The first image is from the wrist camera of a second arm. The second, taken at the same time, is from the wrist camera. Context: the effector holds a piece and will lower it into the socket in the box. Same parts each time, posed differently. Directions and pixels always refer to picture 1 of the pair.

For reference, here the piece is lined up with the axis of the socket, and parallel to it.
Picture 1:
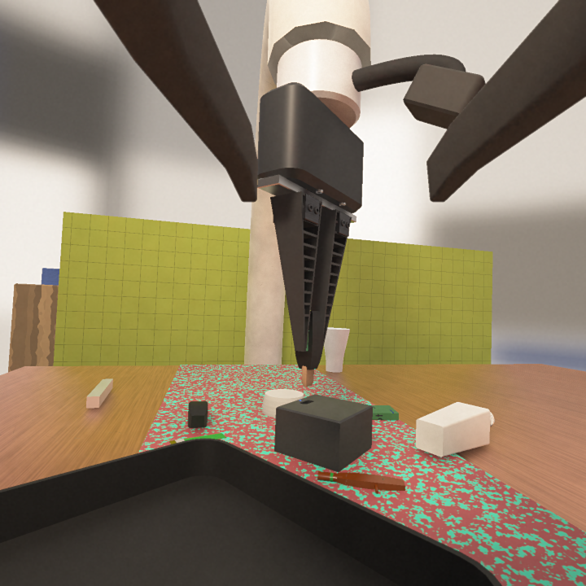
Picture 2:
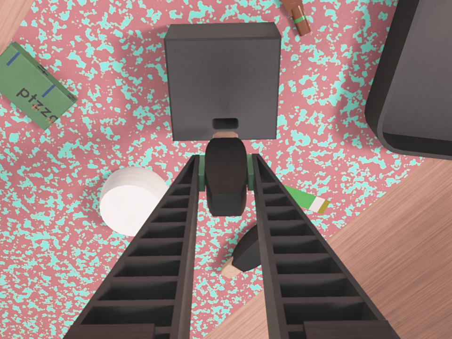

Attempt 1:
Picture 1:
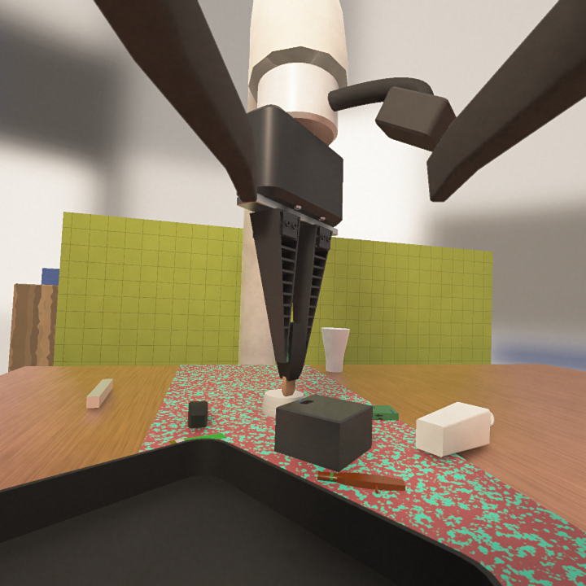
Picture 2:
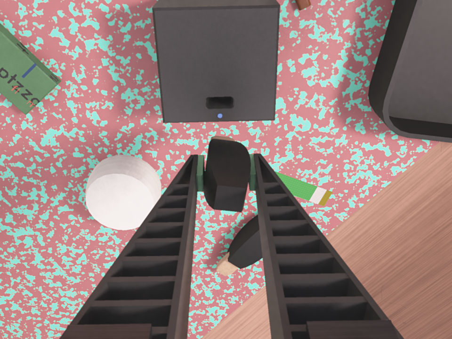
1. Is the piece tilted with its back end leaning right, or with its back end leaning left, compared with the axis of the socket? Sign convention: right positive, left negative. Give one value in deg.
+2.1
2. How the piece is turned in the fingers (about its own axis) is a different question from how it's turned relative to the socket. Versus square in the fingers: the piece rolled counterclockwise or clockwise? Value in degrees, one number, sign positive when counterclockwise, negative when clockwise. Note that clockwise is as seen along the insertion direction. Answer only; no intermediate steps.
-9.4
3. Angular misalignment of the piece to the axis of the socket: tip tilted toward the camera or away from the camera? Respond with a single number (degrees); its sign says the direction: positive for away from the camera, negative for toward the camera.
+3.9
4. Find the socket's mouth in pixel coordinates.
x=306, y=402
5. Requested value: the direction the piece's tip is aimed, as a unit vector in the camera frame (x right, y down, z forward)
[-0.07, 1.00, 0.03]

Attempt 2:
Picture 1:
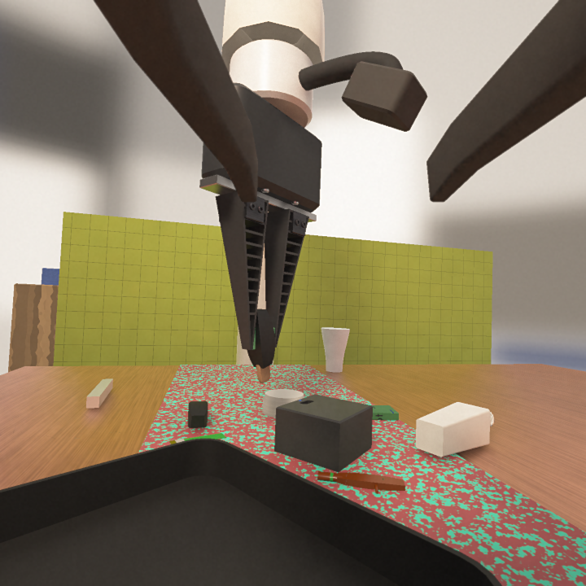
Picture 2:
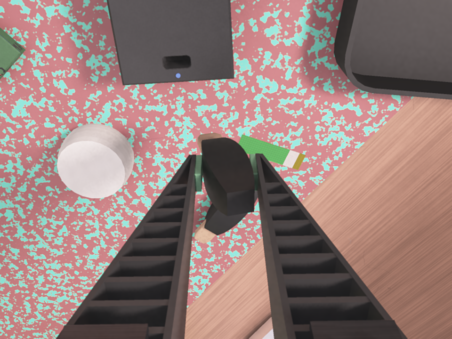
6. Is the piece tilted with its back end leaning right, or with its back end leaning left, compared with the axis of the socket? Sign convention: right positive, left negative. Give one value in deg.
-7.4
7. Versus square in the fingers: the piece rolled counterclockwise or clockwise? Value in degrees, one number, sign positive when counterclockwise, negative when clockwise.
+0.1
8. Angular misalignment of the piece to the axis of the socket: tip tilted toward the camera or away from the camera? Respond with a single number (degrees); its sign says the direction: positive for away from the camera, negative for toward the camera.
+11.3
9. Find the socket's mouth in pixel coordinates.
x=306, y=402
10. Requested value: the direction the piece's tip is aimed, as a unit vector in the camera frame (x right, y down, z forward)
[0.09, 0.98, 0.16]

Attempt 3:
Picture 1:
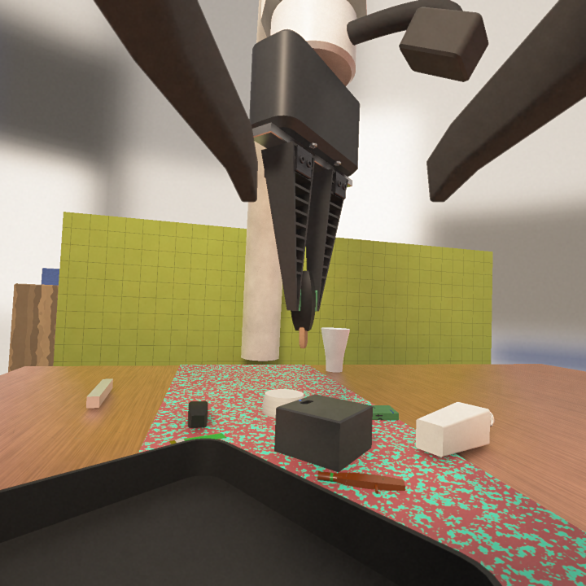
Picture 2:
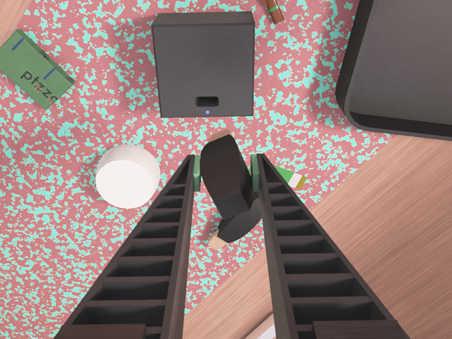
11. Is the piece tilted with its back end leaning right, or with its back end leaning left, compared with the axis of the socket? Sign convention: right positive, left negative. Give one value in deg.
-2.2
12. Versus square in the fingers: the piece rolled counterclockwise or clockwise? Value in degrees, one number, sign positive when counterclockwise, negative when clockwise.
+21.3
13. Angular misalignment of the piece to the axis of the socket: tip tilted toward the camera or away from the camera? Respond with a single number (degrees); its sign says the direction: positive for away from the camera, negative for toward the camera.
+3.5
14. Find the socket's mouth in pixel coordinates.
x=306, y=402
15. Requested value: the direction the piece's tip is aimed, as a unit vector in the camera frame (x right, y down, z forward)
[0.00, 1.00, 0.02]
